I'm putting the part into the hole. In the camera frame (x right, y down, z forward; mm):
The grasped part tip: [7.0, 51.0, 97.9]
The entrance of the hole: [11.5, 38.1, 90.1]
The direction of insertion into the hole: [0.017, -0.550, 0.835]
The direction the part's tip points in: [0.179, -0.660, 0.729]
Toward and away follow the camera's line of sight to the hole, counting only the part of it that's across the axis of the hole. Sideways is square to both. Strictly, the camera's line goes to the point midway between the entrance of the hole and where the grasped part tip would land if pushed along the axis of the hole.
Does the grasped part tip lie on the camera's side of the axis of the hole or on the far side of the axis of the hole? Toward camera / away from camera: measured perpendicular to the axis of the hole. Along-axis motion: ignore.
far side
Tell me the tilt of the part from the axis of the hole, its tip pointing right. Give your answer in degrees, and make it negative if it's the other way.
+10
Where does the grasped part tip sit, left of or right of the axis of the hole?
left
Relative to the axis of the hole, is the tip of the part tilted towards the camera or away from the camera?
towards
